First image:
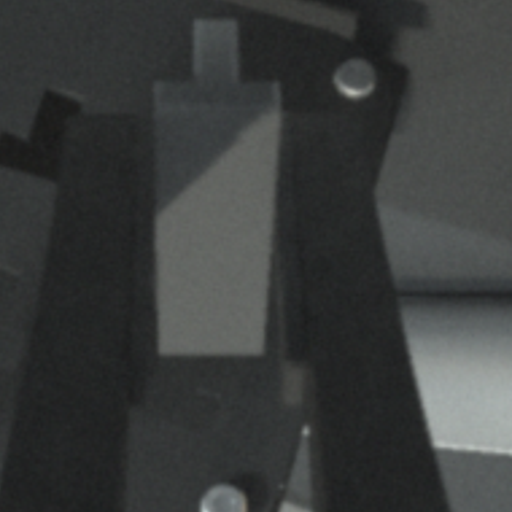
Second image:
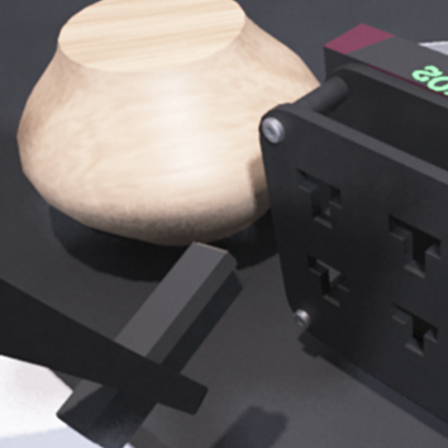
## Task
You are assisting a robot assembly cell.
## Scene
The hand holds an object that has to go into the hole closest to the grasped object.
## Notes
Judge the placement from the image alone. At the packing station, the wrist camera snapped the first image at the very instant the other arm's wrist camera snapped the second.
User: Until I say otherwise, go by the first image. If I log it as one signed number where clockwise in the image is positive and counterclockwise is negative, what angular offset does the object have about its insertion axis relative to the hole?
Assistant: -18°
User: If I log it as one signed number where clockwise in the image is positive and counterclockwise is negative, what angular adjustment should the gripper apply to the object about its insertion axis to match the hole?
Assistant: 18°
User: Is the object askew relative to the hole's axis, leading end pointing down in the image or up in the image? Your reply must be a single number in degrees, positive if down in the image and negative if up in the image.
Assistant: +18
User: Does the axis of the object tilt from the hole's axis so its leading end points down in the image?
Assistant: Yes
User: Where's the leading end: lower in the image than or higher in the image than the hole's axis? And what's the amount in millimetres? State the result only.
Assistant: Higher, 0.8 mm
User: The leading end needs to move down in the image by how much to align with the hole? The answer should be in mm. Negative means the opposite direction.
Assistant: +0.8
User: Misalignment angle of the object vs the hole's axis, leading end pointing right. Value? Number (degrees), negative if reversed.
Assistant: 0
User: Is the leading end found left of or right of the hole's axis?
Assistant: Right
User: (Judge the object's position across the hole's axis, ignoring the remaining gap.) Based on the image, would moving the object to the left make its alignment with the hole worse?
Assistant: No
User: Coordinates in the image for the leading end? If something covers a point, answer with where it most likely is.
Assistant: (210, 313)
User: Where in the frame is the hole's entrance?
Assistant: (175, 371)
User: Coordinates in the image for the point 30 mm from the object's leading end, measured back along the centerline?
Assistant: (215, 121)
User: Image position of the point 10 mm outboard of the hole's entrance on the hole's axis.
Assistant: (174, 349)
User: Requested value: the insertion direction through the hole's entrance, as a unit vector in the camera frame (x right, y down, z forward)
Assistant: [0.00, 0.35, 0.94]
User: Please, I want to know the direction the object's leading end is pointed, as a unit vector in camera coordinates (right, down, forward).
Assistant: [0.00, 0.61, 0.79]
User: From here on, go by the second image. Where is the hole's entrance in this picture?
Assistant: (319, 201)
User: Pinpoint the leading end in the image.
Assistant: (227, 262)
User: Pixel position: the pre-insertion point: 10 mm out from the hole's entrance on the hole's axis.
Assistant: (283, 228)
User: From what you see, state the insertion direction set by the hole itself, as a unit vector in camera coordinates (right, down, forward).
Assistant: [0.61, -0.55, 0.57]
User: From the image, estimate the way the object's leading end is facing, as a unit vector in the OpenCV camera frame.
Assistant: [0.51, -0.77, 0.38]
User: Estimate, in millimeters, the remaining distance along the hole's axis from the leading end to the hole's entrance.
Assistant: 21.7 mm
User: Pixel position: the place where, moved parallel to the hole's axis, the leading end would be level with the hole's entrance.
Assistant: (308, 202)
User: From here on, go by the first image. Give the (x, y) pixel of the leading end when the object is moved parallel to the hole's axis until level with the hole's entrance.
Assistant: (208, 364)
